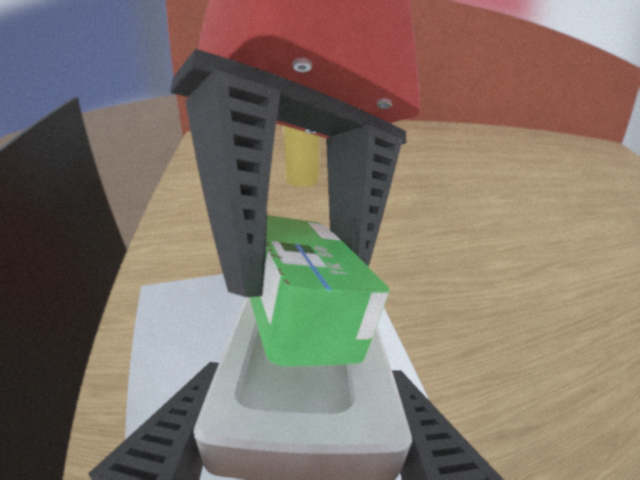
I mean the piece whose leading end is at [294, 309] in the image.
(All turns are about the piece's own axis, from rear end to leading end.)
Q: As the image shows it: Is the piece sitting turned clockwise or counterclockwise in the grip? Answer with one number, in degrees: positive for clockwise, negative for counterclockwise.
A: 19

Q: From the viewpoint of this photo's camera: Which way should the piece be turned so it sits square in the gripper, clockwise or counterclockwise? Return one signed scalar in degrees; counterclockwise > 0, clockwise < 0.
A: 19

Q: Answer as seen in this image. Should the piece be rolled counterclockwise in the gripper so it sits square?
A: yes

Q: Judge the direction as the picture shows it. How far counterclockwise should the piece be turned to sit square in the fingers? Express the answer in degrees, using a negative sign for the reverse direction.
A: 19

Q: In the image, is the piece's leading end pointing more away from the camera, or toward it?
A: away
